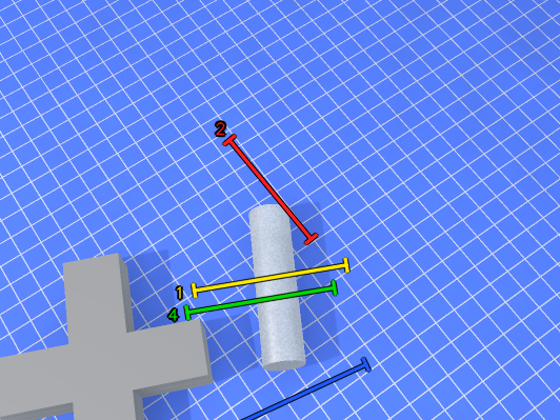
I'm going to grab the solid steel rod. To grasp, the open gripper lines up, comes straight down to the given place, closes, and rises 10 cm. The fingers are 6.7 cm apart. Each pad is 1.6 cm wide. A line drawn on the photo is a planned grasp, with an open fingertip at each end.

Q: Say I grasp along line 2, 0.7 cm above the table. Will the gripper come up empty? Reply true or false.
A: true
